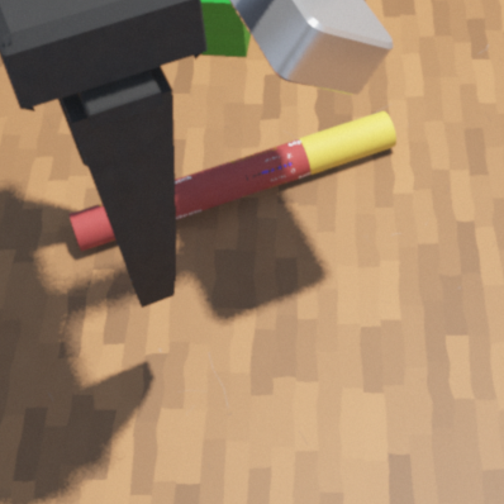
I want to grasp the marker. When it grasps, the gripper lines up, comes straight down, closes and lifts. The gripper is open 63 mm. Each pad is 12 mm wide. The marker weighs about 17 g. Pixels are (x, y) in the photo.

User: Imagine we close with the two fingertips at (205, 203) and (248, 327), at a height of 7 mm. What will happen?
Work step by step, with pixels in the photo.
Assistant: Way in: a finger hits the marker at (188, 183).
Answer: A finger hits the marker on the way in.
